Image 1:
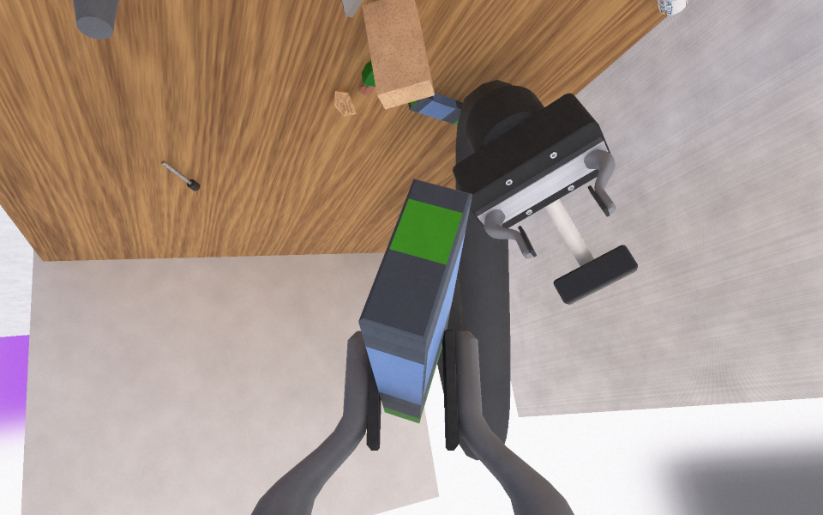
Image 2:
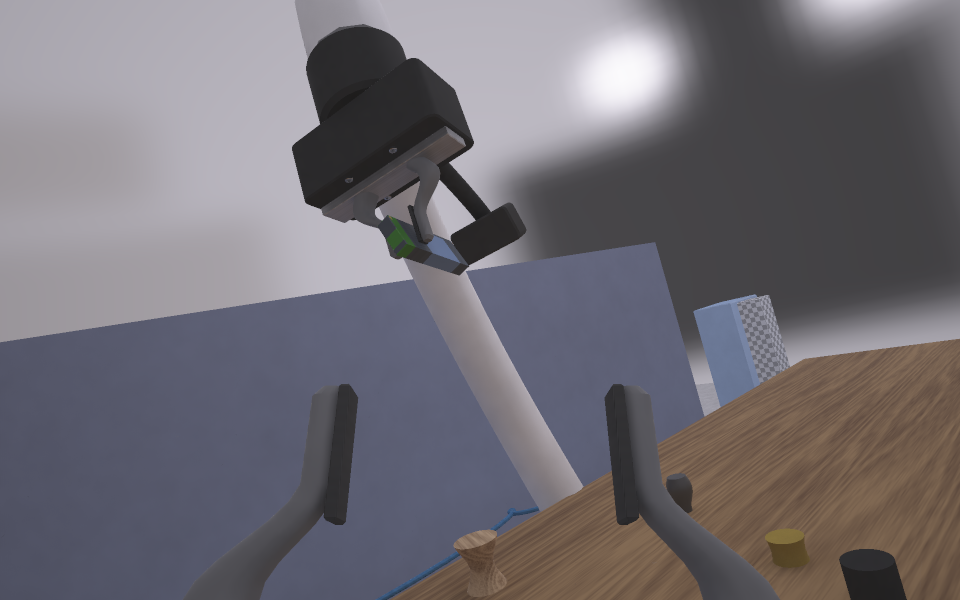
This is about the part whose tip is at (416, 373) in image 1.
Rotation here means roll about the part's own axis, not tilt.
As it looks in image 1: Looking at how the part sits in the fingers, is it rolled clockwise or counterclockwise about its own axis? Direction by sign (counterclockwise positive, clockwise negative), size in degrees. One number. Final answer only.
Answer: -18
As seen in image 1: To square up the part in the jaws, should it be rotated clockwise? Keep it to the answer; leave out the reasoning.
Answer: no
